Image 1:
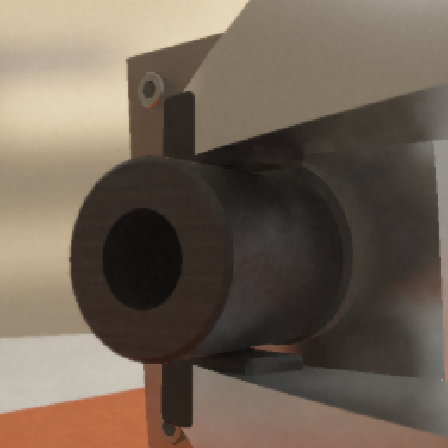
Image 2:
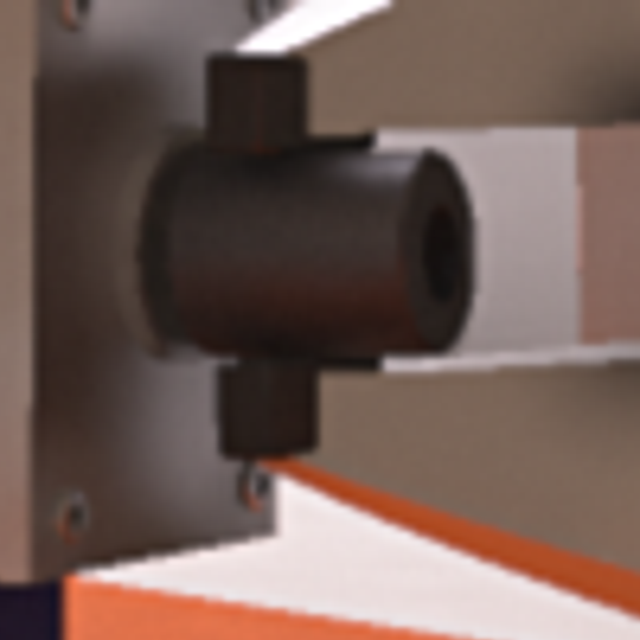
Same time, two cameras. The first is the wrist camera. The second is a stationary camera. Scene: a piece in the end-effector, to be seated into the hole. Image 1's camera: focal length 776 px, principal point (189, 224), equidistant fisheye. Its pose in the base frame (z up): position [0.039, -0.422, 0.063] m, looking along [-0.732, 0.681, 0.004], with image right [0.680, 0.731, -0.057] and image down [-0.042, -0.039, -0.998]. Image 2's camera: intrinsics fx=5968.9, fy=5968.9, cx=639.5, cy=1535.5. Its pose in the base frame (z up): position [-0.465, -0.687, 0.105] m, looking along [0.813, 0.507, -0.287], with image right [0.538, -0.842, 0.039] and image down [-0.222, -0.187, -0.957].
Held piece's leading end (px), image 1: (267, 260)
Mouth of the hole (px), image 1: (271, 252)
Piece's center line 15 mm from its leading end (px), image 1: (190, 259)
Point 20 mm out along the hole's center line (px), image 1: (146, 265)
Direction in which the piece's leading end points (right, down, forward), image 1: [0.57, 0.04, 0.82]
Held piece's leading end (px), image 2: (212, 255)
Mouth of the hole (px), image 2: (197, 245)
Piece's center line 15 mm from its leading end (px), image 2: (364, 254)
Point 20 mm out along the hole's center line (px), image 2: (388, 261)
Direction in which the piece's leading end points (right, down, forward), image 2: [-0.94, -0.07, 0.34]
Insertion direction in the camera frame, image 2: [-0.89, -0.16, 0.43]
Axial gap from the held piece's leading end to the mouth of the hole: 1.4 mm
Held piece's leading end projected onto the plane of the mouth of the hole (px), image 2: (199, 254)
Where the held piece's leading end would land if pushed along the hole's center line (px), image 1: (275, 259)

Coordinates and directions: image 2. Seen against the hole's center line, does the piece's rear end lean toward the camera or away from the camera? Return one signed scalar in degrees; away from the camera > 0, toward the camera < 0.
6

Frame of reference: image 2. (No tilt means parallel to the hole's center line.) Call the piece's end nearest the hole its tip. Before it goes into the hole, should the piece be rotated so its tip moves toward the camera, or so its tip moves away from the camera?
It should be rotated so its tip moves away from the camera.

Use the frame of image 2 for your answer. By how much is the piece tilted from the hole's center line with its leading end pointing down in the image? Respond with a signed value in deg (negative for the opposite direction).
5

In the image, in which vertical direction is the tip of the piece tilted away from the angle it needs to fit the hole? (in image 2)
Down

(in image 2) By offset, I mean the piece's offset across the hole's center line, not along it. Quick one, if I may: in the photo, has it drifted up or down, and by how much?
Down, 0.7 mm

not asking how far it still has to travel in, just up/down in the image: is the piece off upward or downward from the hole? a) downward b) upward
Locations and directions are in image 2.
a

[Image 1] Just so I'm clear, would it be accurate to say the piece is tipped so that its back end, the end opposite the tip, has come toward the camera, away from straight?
Yes

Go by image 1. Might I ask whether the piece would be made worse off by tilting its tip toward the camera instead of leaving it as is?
No
